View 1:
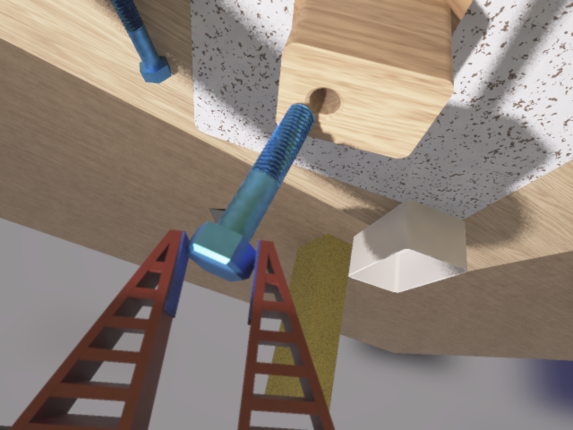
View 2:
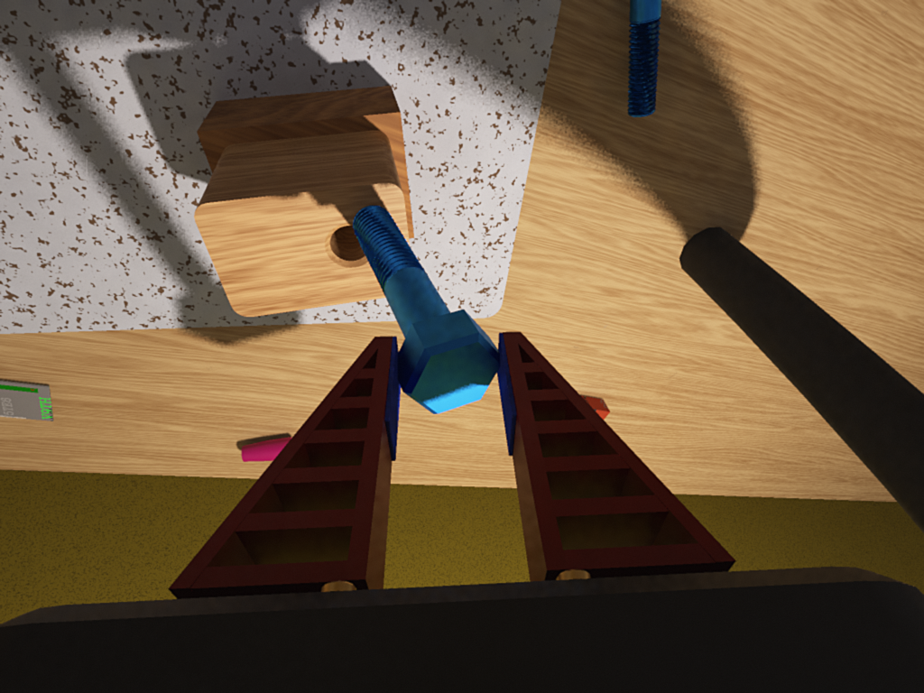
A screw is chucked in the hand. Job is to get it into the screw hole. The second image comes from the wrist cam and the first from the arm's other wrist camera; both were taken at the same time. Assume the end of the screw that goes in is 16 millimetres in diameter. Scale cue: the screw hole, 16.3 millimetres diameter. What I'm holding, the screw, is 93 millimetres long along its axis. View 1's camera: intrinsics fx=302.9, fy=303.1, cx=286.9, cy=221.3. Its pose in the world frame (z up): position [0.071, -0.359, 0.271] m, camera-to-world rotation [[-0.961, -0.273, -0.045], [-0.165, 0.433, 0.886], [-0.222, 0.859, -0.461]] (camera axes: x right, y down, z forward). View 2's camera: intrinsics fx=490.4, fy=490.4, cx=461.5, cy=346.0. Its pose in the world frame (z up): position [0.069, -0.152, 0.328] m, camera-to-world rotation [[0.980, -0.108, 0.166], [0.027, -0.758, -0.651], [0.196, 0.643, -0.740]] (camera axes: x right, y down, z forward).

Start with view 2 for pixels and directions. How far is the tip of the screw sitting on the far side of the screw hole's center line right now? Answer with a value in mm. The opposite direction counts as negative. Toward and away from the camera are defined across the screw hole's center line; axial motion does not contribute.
-10.4
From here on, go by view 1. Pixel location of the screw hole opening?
(324, 104)
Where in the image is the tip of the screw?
(301, 115)
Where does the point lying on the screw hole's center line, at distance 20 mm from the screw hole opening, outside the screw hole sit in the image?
(317, 133)
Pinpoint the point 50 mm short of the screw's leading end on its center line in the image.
(261, 185)
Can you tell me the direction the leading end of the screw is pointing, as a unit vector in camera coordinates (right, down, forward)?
[0.39, -0.80, 0.46]
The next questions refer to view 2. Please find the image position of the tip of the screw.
(372, 223)
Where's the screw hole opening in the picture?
(350, 246)
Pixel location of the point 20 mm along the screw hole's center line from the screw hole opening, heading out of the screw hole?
(352, 272)
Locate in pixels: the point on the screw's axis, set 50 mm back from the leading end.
(409, 291)
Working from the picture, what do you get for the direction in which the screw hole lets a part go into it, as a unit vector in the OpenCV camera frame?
[-0.20, -0.64, 0.74]
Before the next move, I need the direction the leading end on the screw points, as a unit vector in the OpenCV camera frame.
[-0.37, -0.62, 0.70]
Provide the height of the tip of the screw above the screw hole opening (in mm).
1.4 mm
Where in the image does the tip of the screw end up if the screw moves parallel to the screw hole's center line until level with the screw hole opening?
(372, 221)
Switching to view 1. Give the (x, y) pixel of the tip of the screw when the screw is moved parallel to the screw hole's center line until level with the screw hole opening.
(301, 114)
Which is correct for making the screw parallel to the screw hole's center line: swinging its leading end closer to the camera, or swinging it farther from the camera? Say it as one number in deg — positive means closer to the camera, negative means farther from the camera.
0
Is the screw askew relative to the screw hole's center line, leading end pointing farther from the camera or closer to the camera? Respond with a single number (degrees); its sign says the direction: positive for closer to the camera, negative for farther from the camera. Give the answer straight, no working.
0
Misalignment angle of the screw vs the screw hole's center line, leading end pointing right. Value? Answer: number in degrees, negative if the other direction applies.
+10
